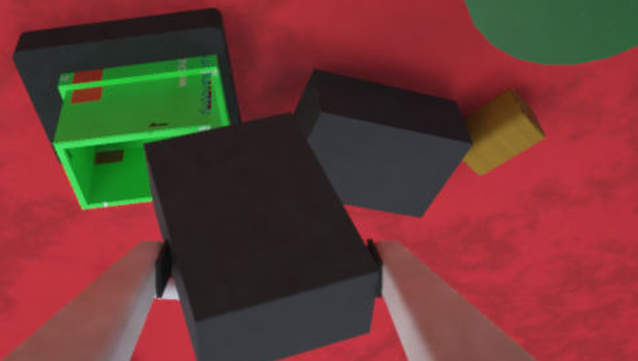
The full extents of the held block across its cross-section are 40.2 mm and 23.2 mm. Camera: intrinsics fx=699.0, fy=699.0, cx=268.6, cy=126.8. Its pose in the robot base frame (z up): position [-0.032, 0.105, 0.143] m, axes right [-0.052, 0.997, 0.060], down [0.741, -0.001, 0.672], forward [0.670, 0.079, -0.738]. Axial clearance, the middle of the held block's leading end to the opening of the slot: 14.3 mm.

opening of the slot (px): (143, 169)
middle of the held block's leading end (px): (220, 158)
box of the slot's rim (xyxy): [62, 131, 218, 204]
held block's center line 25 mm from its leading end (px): (247, 223)
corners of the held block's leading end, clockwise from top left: (142, 142), (290, 111), (289, 172), (152, 204)
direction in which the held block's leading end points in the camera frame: [-0.31, -0.61, 0.72]
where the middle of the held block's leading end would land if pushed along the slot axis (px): (220, 123)
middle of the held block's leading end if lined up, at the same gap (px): (139, 205)
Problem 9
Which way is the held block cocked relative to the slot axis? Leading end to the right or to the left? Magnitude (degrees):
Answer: left, 15°
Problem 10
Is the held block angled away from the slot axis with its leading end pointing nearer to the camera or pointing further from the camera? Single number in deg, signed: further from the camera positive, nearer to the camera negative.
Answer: 4
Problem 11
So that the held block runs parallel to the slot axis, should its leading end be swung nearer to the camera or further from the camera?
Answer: nearer
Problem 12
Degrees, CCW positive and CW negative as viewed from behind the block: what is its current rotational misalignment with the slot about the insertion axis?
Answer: -6°
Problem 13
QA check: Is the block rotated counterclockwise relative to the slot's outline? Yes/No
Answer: No
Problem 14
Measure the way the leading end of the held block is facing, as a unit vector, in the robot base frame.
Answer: [0.05, -0.25, -0.97]
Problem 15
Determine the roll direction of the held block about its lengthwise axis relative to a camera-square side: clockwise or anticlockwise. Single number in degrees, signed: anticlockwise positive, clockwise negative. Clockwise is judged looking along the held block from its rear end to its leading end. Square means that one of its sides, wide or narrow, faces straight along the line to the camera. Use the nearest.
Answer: -13
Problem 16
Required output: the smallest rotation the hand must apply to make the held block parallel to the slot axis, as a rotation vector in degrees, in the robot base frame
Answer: [15, 3, 0]
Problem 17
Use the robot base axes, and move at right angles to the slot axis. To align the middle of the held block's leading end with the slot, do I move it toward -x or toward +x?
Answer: +x
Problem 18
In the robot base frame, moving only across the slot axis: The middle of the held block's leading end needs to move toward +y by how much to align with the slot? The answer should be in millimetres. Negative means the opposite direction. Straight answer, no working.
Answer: -23.2
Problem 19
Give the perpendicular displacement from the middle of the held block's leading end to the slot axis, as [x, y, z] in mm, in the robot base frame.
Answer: [18.7, -23.2, 0.0]
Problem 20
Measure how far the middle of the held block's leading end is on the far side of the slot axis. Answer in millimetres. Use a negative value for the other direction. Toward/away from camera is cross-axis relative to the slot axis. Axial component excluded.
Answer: -20.2
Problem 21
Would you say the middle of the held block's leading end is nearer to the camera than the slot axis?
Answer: yes
